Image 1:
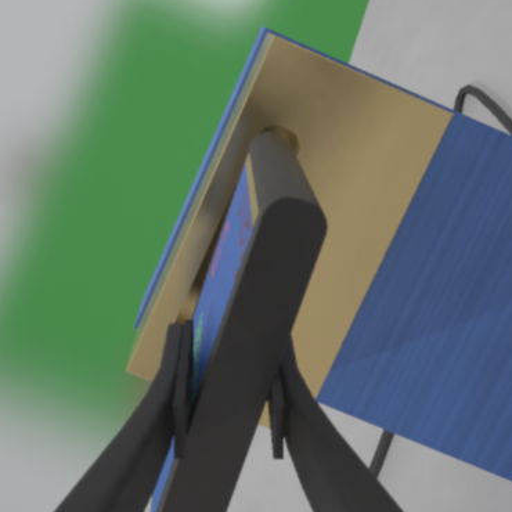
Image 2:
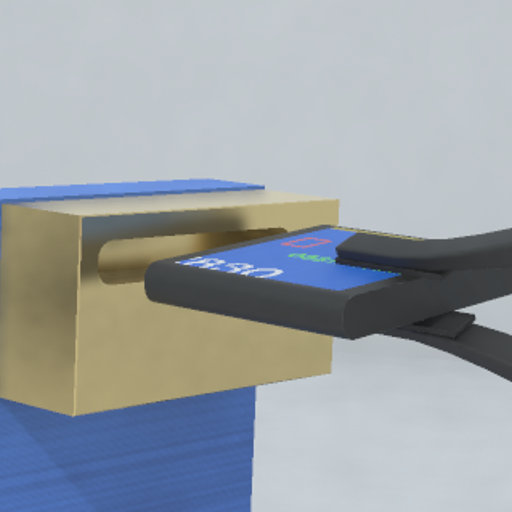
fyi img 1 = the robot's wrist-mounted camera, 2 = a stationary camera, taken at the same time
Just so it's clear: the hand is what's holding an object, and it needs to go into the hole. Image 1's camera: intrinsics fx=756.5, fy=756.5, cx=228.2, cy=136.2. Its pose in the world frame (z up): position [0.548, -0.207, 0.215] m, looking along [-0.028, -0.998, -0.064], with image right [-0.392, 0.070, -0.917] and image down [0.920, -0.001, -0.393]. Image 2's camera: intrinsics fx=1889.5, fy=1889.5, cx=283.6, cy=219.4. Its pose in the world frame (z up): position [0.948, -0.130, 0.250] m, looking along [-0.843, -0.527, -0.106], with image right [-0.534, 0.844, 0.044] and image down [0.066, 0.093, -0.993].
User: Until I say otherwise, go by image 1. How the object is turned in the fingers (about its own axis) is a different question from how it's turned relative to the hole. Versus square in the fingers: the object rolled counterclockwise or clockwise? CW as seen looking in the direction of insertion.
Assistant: Clockwise

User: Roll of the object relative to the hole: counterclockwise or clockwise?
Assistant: Counterclockwise

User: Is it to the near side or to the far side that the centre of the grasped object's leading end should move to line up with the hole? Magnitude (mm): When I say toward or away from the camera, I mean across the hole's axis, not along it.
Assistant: Far side, 0.3 mm

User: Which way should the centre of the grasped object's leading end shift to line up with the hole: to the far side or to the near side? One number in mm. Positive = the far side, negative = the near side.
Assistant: +0.3
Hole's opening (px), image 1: [229, 251]
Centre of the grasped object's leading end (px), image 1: [229, 271]
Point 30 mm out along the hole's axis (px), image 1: [230, 296]
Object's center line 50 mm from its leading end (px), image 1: [230, 375]
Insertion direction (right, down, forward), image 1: [0.00, -0.16, 0.99]
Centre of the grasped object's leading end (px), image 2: [243, 261]
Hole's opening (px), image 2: [199, 254]
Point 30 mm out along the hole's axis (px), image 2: [289, 269]
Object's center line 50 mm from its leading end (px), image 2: [405, 288]
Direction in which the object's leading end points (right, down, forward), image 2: [-0.74, -0.10, 0.67]
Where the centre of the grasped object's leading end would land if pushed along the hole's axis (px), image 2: [199, 254]
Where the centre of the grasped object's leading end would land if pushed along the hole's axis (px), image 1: [229, 250]
